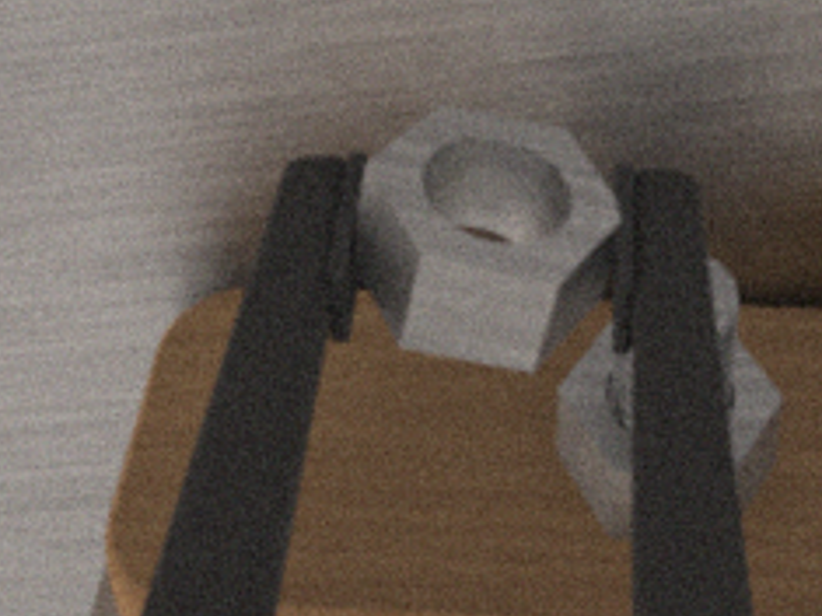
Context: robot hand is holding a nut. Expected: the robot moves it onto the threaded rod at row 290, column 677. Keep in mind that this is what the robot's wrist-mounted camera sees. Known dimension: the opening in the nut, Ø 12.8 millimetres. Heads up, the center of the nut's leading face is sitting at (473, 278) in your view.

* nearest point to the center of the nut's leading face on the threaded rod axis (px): (684, 187)

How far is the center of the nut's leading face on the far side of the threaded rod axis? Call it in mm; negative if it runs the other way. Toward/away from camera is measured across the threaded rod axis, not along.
-12.1
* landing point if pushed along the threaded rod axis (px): (475, 383)
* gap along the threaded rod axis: 13.2 mm

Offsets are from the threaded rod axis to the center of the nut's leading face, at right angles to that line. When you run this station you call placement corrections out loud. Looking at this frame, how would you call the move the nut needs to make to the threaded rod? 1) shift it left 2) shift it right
2

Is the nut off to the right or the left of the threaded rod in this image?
The left

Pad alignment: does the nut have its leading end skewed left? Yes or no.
yes

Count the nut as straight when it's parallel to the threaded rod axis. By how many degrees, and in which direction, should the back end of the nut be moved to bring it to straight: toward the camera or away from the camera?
3.1°, toward the camera
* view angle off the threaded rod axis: 43.7 degrees
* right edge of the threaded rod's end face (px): (737, 292)

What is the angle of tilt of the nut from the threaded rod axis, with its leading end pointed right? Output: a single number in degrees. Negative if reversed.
-11.9
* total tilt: 12.3 degrees
